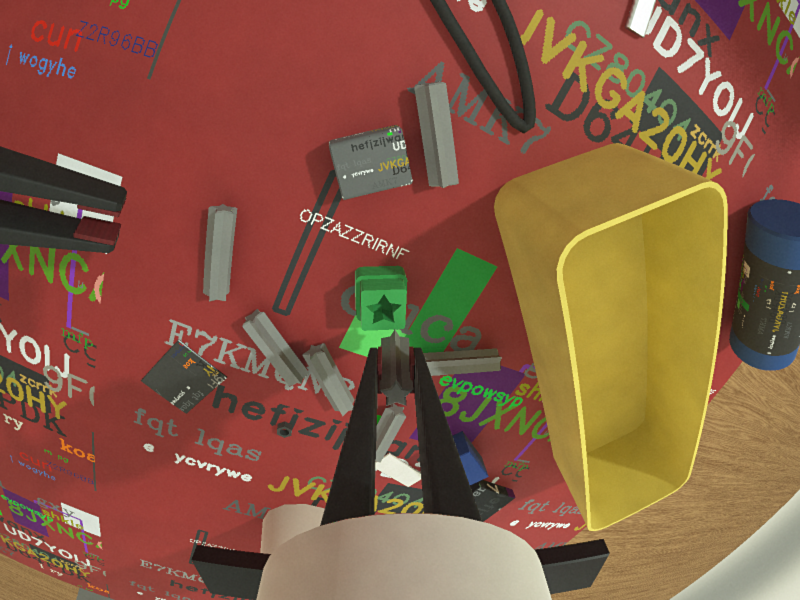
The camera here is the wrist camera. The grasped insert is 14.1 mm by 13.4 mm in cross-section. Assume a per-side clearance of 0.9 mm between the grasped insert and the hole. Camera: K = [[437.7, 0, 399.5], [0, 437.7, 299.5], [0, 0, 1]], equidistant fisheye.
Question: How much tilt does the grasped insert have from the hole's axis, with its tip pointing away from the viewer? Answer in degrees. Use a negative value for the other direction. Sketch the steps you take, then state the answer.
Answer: If it were straight, the grasped insert would be seen about 36° from end-on
It's seen about 28° from end-on
Its back end leans 36 - 28 = 8° toward the viewer, so its tip points away from the viewer
So: +8

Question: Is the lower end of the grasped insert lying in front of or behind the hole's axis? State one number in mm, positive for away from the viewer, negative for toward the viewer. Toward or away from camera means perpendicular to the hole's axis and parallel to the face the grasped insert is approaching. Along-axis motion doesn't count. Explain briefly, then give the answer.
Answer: Tip at (394, 341), hole at (383, 310)
Gap along the axis ≈ 1.0 mm
Pushed straight in, it lands at (394, 340)
Its miss has a component of 31.3 px away from the viewer
Scale that way ≈ 1.66 px/mm
Offset = 31.3 / 1.66 = 18.9 mm
So: +18.9

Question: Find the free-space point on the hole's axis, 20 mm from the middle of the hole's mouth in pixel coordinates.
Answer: (388, 333)

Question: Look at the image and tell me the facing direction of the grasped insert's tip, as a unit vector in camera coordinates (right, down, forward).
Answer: [-0.02, -0.38, 0.93]

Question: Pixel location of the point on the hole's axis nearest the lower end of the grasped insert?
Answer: (383, 311)

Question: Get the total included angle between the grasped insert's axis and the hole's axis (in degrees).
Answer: 10 degrees
